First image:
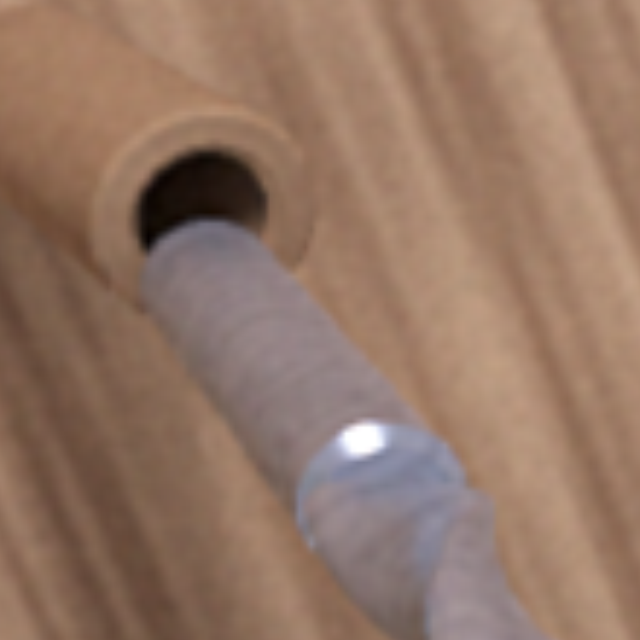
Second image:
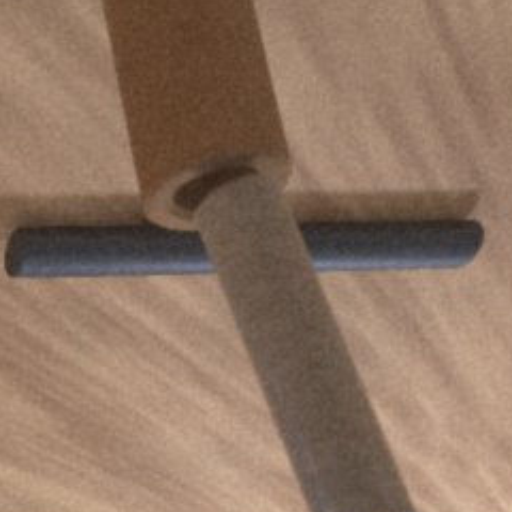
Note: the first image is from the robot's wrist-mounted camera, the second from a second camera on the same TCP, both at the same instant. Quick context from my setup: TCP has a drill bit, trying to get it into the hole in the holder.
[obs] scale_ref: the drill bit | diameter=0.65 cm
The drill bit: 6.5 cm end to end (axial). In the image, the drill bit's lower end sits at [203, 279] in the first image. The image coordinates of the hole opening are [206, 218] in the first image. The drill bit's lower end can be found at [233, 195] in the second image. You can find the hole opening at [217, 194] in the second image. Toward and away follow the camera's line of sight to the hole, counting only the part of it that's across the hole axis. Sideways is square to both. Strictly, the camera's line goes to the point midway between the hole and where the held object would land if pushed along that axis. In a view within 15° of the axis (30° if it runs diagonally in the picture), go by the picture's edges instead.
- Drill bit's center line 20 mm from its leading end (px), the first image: [319, 423]

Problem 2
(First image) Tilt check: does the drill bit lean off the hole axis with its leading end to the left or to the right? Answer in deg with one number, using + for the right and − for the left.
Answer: +8

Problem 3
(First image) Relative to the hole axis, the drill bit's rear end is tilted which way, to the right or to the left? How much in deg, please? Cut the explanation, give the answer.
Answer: 8 degrees left

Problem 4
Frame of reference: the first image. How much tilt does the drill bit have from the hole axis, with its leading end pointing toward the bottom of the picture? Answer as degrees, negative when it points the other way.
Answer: -1
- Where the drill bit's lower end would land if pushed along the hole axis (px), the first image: [190, 269]
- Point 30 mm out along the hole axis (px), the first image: [503, 420]

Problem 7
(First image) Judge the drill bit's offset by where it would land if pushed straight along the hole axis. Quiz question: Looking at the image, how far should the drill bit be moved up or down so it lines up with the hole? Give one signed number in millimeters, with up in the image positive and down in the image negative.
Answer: +2.7 mm

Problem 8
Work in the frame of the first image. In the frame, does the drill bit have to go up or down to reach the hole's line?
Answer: It has to go up in the frame.

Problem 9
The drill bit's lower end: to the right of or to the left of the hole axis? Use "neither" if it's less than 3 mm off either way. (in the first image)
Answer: neither
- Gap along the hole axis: 1.7 mm
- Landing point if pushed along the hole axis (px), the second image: [229, 175]
